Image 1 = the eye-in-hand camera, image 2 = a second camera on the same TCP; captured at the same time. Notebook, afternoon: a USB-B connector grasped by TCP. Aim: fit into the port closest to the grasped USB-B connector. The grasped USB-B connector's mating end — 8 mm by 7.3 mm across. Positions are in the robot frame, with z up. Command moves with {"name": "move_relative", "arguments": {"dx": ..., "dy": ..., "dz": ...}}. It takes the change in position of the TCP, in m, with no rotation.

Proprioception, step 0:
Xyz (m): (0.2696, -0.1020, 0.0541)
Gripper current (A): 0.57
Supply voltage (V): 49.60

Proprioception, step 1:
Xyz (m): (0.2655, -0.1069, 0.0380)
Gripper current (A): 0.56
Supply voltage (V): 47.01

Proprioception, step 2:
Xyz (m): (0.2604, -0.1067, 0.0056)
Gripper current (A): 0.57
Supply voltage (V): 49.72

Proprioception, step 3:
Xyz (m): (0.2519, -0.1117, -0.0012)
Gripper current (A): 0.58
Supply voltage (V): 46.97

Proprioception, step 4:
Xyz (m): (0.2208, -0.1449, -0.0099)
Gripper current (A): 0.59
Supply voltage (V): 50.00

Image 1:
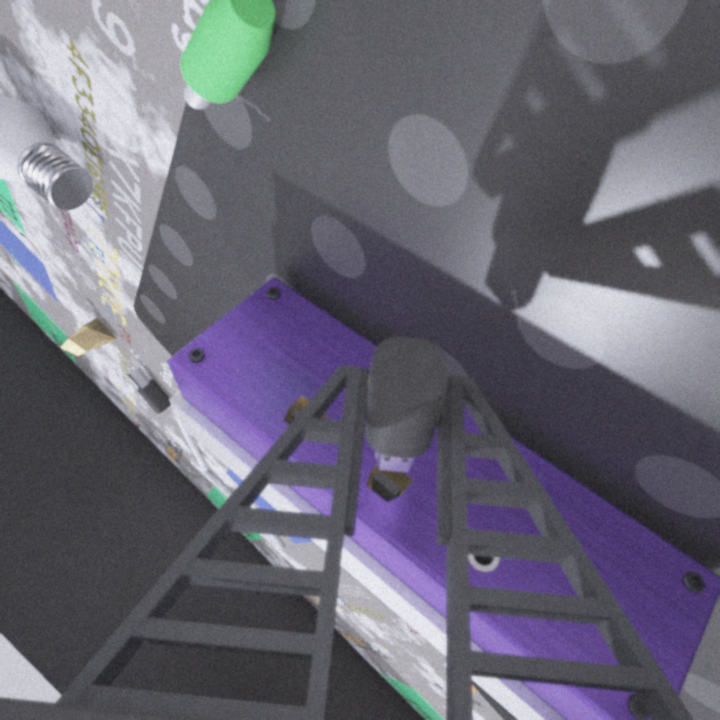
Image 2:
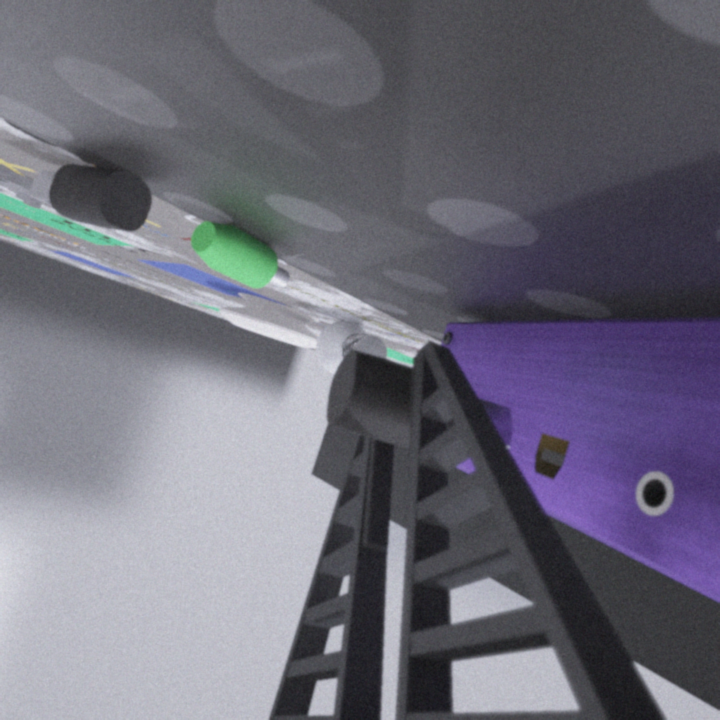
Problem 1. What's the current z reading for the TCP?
-0.0099
